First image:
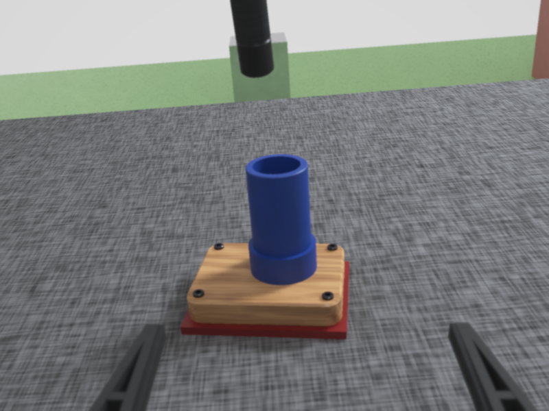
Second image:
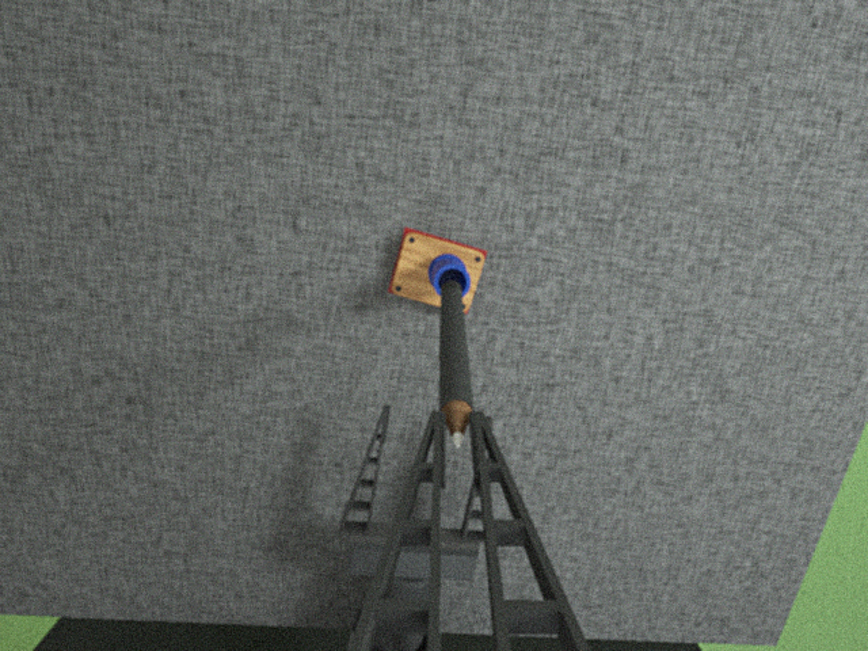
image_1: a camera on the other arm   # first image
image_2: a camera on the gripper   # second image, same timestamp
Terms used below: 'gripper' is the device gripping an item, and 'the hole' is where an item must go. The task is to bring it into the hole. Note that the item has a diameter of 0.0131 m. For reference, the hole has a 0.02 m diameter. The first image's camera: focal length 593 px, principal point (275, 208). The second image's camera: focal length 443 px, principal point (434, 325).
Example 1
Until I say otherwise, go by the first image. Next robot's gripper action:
Tilt the item's tail end 3° to the right and 12° further from the camera, pivoting on its leading end. Shift the item 5 mm to the right. Then slide it straight in.
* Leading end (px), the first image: (257, 71)
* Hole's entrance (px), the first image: (276, 165)
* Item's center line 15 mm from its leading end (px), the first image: (252, 34)
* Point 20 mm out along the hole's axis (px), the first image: (273, 118)
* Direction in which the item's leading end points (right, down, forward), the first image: [0.10, 0.79, 0.61]
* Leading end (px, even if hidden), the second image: (451, 290)
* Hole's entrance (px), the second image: (452, 282)
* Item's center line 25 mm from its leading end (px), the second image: (451, 307)
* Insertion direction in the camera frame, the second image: [-0.05, -0.26, 0.96]
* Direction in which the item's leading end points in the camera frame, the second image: [0.02, -0.45, 0.89]
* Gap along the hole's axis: 39 mm
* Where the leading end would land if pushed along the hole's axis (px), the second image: (445, 279)
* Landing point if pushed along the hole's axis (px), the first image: (265, 164)

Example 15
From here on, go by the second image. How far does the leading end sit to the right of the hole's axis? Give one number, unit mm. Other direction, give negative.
-4

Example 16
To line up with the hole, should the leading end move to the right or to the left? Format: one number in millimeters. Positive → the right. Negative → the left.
+4

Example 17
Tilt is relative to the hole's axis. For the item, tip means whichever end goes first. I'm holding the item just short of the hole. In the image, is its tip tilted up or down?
Up

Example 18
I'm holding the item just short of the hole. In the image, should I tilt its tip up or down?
Down
